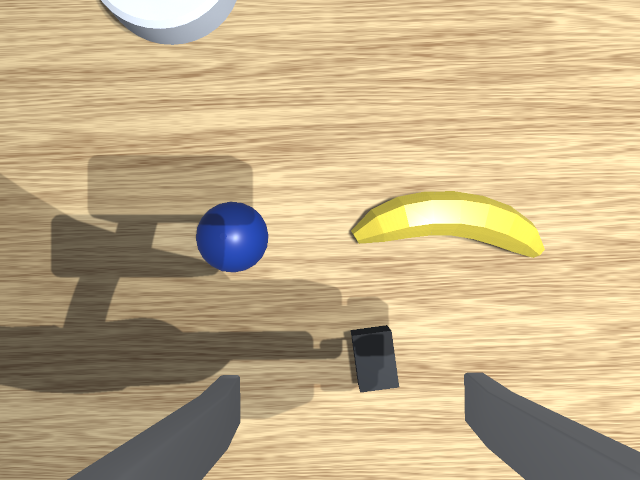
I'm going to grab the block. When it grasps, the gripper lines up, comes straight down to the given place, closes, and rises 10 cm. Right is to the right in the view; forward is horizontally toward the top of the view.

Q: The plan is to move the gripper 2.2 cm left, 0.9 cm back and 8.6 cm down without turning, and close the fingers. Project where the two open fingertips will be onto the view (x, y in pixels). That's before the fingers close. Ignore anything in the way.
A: (237, 353) and (372, 351)

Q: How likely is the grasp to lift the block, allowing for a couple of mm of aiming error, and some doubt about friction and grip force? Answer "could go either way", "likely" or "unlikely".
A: unlikely
